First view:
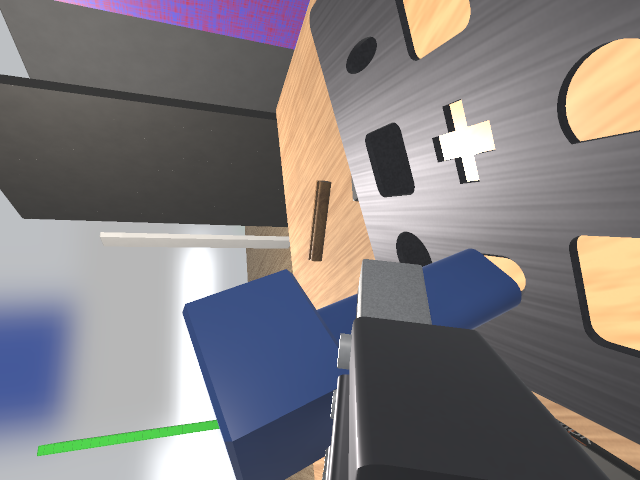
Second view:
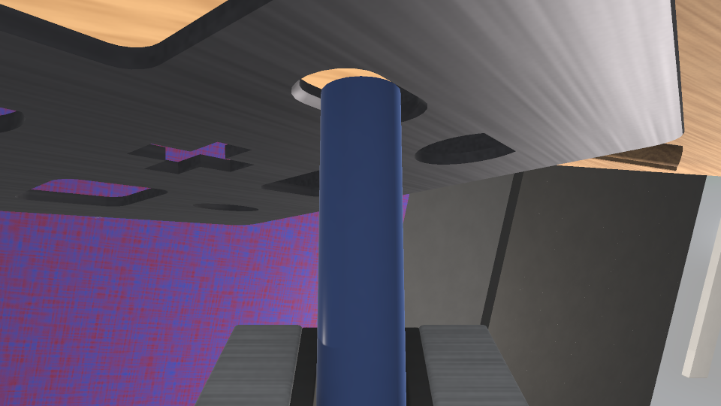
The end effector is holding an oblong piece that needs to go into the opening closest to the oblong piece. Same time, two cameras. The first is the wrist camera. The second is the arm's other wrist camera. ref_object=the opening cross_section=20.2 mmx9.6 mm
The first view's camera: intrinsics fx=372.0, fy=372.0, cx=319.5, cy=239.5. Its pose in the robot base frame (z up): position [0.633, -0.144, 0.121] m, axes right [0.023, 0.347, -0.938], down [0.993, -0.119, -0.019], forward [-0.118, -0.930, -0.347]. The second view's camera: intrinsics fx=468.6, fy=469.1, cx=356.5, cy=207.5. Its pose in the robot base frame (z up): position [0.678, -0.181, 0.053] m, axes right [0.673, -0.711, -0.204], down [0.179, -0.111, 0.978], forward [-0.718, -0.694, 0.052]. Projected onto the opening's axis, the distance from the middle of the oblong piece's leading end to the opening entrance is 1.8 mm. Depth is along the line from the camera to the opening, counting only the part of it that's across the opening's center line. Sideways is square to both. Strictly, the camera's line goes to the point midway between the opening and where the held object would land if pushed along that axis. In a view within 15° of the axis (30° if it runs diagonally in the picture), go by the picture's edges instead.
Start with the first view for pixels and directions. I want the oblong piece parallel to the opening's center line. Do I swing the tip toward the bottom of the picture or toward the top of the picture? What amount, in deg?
up, 1°
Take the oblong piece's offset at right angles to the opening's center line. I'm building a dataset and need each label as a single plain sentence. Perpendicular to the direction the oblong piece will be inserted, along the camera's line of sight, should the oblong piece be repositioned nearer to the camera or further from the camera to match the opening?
It should be repositioned further from the camera.
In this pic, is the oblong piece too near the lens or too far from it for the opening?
Too near
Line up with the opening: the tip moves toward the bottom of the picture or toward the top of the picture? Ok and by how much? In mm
up, 0.6 mm
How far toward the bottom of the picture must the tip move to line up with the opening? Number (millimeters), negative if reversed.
-0.6
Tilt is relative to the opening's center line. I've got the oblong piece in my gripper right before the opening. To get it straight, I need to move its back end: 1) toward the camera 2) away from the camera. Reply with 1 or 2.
2
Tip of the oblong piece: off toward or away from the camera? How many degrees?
Away, 5°
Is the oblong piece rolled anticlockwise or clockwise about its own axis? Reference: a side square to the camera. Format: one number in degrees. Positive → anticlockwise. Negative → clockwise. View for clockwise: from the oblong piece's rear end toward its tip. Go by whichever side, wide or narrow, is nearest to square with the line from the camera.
+28
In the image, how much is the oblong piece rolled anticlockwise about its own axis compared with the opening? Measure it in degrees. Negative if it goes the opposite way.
-36
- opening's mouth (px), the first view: (490, 273)
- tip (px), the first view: (489, 277)
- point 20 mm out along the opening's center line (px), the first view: (431, 301)
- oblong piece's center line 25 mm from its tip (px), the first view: (416, 310)
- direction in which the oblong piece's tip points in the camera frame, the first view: [0.88, -0.29, 0.38]
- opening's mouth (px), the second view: (364, 101)
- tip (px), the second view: (360, 112)
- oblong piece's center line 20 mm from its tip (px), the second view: (360, 269)
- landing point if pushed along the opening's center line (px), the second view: (359, 98)
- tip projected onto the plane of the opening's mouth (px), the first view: (494, 274)
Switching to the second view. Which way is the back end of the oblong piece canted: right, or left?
It's canted left.
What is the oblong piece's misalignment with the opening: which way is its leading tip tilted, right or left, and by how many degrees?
Right, 5 degrees
